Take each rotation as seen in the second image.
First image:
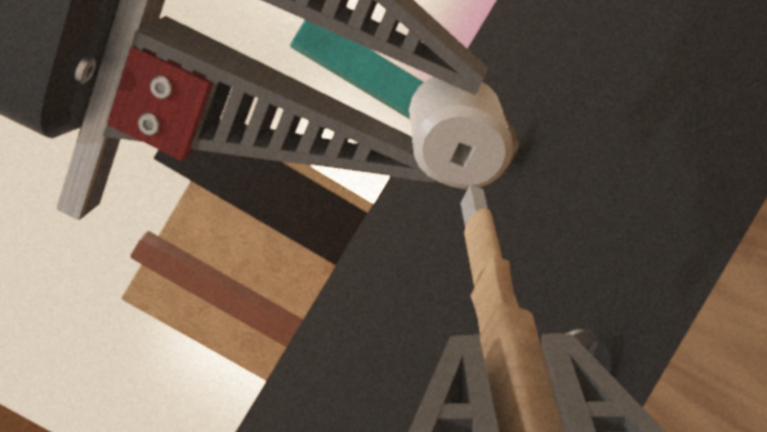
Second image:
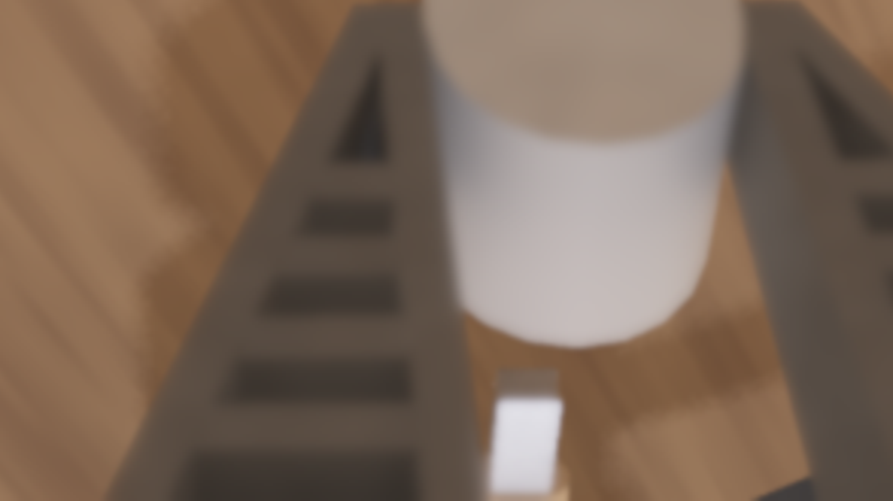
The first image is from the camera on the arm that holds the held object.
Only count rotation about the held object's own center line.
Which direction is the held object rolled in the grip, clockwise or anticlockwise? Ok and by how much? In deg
Anticlockwise, 23.2°
